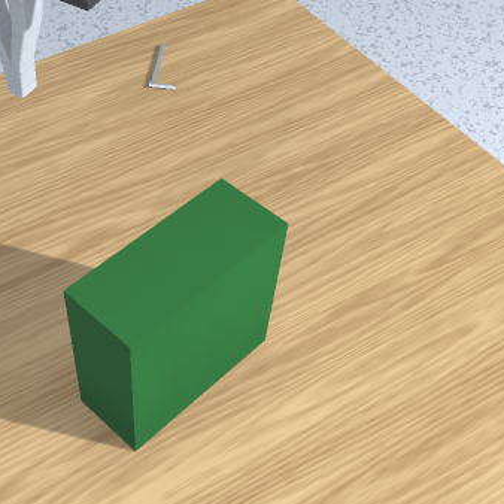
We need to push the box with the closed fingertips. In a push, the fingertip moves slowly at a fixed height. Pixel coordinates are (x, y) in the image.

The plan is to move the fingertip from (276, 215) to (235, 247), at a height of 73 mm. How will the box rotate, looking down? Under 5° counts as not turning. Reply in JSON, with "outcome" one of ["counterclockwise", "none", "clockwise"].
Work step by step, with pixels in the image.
In the image, it goes mostly left.
The center of mass is at (177, 318). Projected to the push's height, it's at (178, 291).
The push's line passes through the center of mass.
Pushing left, through the center of mass, slides it with almost no turn.
Answer: {"outcome": "none"}
